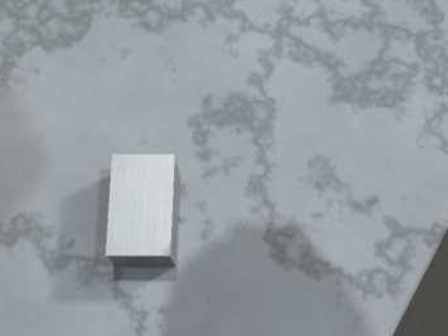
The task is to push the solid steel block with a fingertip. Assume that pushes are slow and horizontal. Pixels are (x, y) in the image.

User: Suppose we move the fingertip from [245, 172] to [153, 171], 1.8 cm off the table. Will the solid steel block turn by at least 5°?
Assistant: Yes
